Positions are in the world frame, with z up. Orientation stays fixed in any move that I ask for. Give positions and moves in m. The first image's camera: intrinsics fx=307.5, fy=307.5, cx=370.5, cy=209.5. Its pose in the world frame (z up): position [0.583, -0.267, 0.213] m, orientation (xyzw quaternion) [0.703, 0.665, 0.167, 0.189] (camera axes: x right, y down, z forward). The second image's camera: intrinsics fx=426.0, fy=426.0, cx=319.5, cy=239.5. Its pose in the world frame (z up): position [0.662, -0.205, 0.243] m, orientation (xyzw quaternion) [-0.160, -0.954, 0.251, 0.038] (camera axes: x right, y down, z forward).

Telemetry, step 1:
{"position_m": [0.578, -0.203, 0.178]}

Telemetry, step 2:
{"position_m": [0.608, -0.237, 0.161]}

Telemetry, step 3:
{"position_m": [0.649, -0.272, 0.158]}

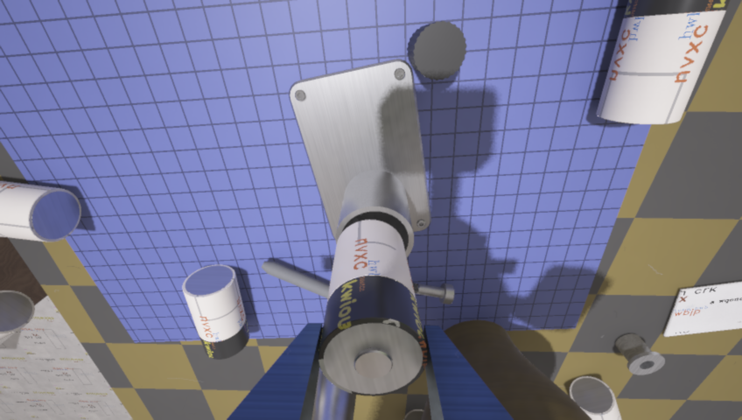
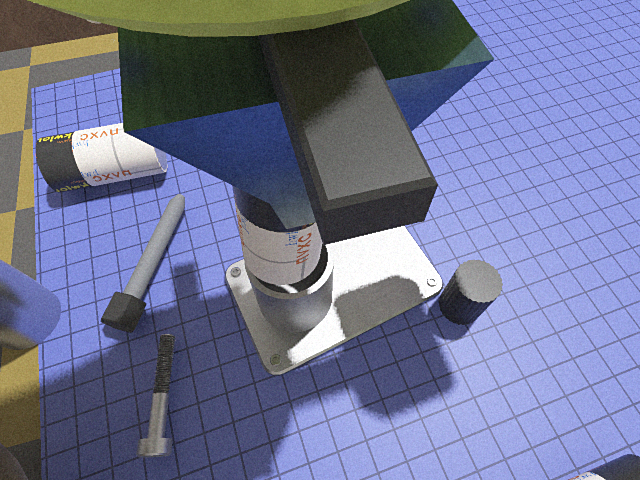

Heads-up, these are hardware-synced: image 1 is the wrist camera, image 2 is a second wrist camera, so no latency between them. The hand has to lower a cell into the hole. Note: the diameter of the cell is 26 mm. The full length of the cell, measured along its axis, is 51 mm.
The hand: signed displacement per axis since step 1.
[0.071, -0.069, -0.020]
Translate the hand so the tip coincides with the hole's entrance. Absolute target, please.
[0.647, -0.270, 0.155]
